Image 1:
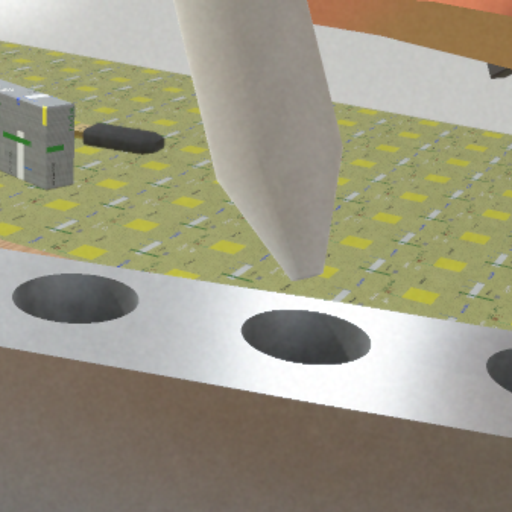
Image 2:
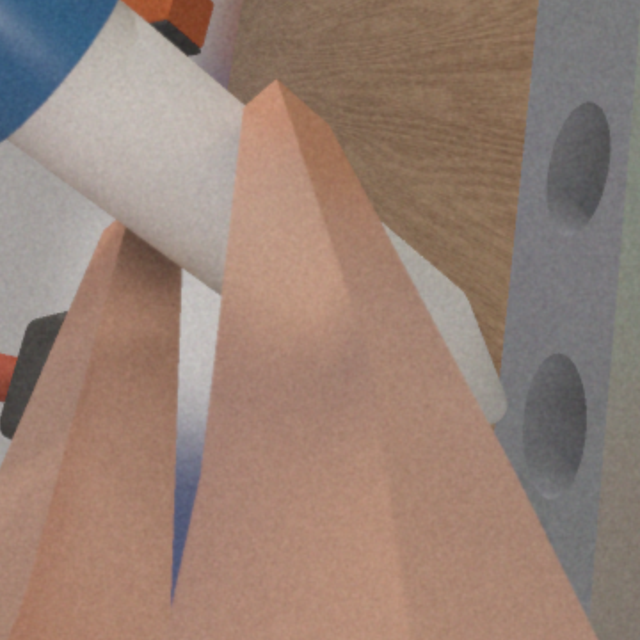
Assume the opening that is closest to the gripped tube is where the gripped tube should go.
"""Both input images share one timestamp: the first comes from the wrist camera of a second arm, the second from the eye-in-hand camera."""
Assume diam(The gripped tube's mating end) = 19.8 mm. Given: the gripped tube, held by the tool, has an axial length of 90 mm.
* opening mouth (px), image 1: (306, 335)
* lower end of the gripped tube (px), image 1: (307, 277)
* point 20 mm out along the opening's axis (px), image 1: (322, 212)
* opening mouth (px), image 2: (552, 424)
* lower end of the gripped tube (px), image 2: (493, 408)
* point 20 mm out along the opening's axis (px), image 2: (418, 405)
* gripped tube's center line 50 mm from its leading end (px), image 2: (240, 208)
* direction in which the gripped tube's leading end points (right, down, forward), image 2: [0.71, 0.58, 0.40]
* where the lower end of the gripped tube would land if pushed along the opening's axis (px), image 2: (555, 417)
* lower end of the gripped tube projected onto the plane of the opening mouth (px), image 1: (300, 332)
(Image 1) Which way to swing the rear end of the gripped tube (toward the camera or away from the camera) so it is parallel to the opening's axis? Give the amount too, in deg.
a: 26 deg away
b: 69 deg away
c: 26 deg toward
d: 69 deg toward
c
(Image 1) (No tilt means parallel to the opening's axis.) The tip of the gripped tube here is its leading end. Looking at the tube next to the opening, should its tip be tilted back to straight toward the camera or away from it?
Its tip should be tilted back away from the camera.
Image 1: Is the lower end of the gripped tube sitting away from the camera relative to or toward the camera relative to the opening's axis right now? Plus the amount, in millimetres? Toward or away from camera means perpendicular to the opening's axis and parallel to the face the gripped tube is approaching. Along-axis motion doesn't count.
away, 0.8 mm
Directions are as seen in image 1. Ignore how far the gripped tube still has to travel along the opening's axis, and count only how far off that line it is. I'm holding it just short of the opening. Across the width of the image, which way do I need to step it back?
To the right.
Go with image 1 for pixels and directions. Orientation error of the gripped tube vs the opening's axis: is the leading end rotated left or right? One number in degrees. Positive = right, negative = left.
+21
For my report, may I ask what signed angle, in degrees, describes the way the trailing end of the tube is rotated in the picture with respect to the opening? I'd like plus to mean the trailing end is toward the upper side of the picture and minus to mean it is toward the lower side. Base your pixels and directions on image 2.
+22°
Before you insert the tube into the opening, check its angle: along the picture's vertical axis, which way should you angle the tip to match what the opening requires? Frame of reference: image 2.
Up
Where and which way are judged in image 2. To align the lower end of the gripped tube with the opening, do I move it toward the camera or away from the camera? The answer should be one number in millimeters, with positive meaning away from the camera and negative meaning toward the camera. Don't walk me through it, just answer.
+0.7
